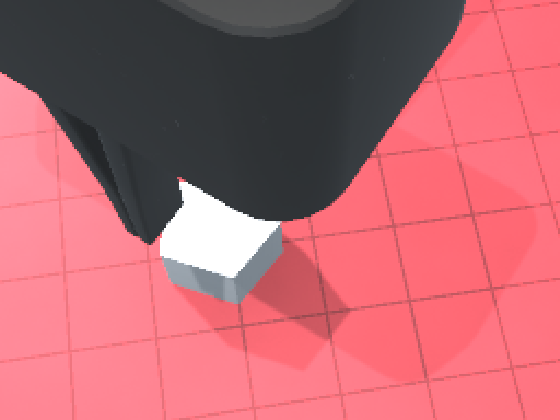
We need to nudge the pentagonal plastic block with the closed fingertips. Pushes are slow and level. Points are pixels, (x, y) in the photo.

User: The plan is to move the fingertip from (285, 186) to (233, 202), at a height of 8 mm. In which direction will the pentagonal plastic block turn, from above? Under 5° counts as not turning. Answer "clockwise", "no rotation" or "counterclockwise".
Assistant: counterclockwise
